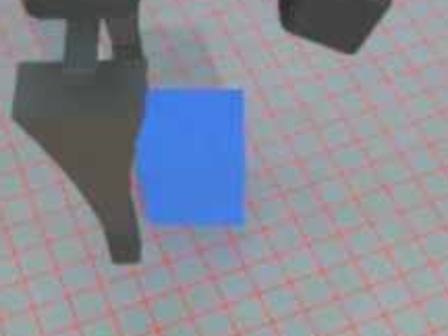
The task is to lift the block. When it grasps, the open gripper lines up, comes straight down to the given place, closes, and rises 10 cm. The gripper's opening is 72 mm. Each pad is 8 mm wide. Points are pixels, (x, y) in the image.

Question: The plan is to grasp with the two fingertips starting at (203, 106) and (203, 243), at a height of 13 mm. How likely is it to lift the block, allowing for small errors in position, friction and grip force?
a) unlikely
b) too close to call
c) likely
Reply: c
